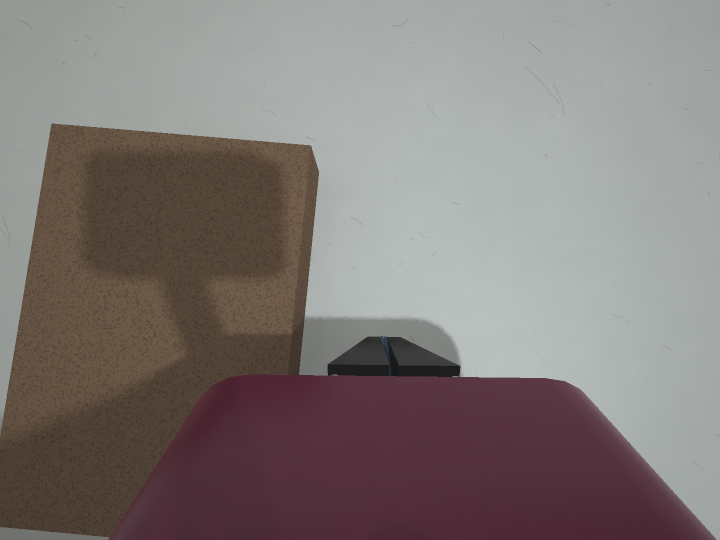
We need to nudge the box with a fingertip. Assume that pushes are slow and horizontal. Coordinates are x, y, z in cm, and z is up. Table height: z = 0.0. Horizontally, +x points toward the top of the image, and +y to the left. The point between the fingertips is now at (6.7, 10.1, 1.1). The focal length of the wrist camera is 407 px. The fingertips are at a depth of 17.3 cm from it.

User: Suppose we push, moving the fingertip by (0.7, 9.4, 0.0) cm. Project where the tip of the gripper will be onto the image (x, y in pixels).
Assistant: (163, 326)

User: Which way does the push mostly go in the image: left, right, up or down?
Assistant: left

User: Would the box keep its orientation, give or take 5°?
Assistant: Yes.
